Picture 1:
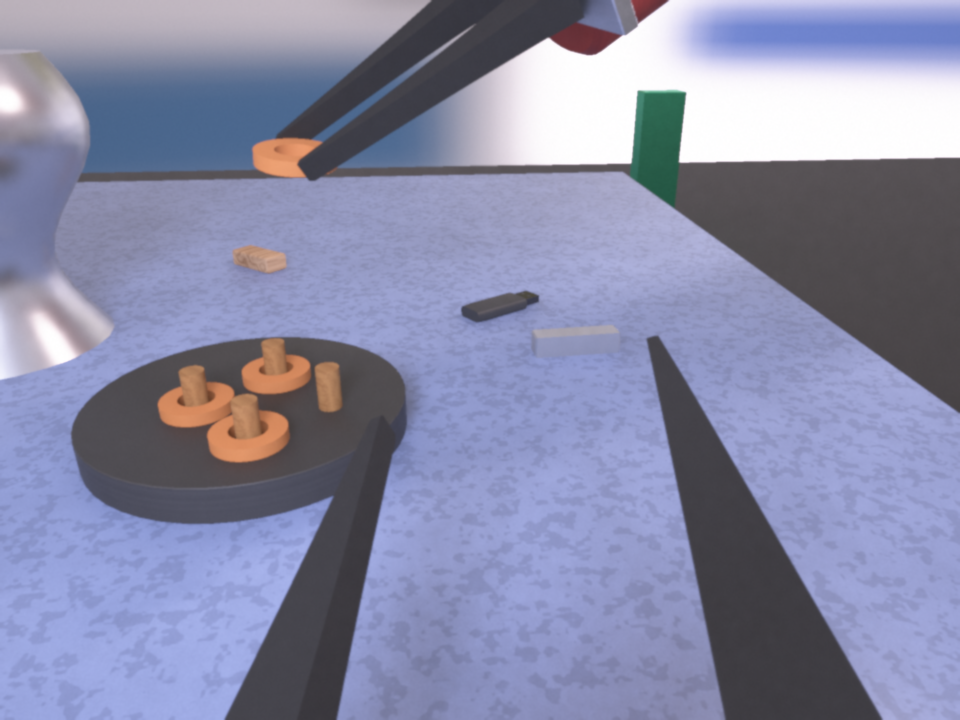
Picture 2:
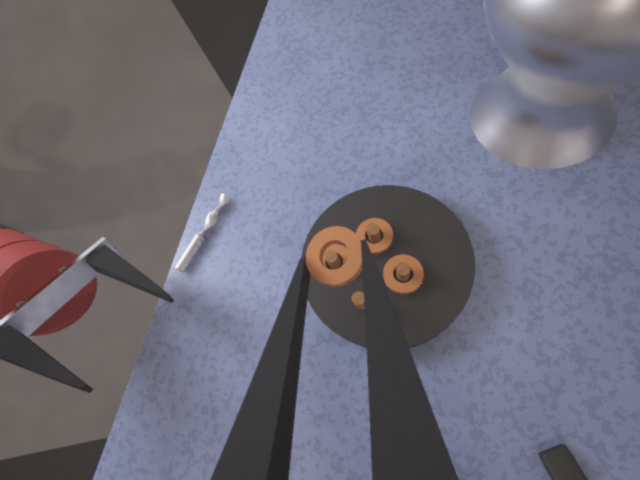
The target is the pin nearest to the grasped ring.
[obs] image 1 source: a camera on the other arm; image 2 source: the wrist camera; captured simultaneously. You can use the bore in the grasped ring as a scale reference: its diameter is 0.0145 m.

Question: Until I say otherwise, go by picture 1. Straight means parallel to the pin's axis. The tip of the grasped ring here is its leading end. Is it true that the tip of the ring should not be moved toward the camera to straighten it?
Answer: No

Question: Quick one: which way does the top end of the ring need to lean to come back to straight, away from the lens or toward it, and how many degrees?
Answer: Away from the lens, 7°

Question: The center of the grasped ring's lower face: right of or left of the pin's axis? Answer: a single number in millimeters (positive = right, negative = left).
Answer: -3.6

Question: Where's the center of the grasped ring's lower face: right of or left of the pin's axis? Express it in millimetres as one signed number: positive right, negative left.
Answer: -3.6

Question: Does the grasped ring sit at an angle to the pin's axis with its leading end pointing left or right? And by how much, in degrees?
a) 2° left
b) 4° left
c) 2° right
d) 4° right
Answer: b

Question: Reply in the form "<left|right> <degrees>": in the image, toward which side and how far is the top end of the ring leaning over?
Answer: right 4
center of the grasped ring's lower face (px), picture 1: [296, 165]
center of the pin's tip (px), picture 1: [326, 367]
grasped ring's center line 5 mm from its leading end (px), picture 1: [295, 150]
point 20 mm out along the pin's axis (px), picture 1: [322, 319]
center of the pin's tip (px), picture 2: [358, 297]
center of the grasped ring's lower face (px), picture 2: [337, 257]
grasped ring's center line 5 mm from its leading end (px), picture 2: [333, 254]
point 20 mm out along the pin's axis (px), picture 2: [354, 291]
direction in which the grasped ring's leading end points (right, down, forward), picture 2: [0.35, 0.29, 0.89]
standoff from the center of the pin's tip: 78.4 mm
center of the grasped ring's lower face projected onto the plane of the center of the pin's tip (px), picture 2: [357, 292]
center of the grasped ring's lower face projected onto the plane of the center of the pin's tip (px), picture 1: [317, 368]

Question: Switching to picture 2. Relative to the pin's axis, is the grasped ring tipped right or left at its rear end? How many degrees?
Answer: left, 8°
